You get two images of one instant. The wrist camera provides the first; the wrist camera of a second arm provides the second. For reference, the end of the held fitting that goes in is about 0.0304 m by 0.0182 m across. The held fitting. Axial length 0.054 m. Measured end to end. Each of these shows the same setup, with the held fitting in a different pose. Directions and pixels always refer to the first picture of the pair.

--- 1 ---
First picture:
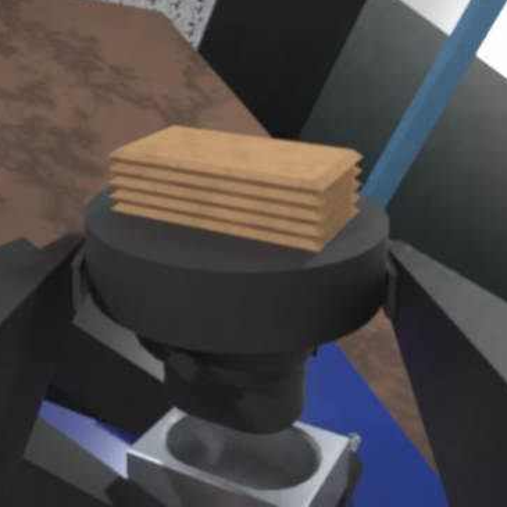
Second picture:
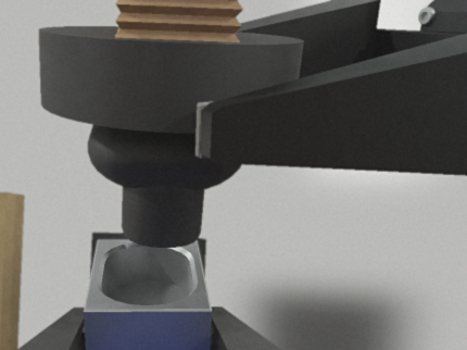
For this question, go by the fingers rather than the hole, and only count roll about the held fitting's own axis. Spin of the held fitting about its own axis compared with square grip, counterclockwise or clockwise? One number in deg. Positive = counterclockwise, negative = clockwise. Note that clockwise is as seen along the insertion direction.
-26
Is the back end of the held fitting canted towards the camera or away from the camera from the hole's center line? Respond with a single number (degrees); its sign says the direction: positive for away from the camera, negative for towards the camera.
-3
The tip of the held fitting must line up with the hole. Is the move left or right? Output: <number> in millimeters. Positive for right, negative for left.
1.7
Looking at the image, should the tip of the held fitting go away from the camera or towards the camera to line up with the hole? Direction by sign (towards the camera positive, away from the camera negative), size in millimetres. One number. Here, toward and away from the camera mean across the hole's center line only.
-2.5
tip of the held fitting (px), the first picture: [233, 399]
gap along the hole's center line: 12.2 mm

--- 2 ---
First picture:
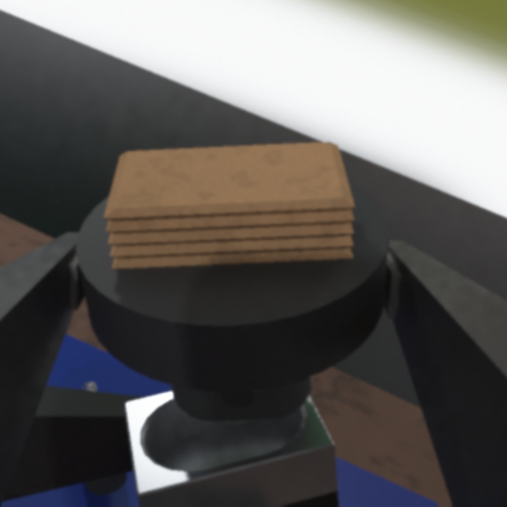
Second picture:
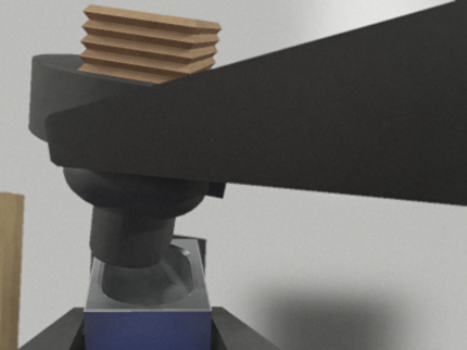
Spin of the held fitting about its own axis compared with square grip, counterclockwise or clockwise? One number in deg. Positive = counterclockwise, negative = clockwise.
1
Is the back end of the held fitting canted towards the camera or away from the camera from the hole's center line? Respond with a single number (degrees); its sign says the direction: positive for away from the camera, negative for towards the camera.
-8
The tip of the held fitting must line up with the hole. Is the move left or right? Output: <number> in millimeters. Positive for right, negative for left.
-4.9
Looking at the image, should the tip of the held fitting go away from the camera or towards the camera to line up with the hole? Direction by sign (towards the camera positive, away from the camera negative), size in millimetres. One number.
4.5
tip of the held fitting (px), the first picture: [241, 388]
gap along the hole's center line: 4.2 mm

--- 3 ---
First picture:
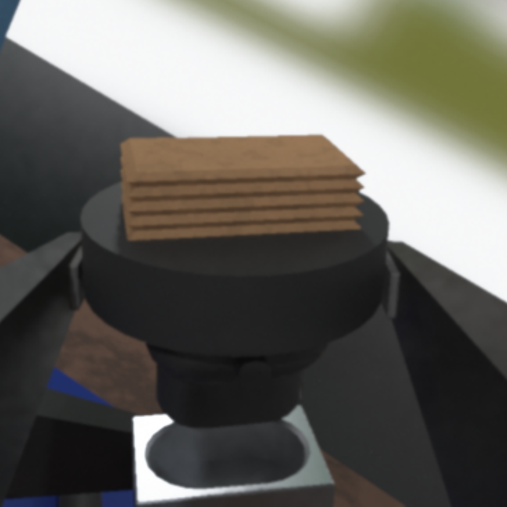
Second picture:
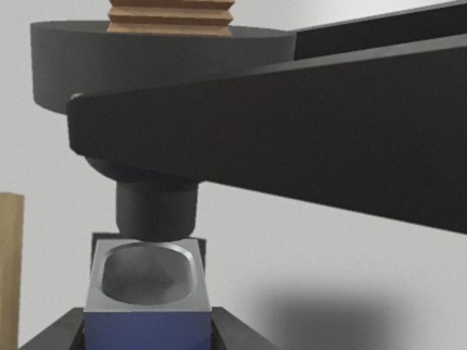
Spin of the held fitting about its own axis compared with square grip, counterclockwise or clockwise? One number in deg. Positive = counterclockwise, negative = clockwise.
12
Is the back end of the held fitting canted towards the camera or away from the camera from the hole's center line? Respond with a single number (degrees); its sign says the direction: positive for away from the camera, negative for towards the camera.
-2
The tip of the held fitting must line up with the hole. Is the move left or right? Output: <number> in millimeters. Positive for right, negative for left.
-0.1
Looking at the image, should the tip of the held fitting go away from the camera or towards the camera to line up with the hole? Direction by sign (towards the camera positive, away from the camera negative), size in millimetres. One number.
-1.7
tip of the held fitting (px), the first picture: [229, 398]
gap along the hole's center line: 13.4 mm
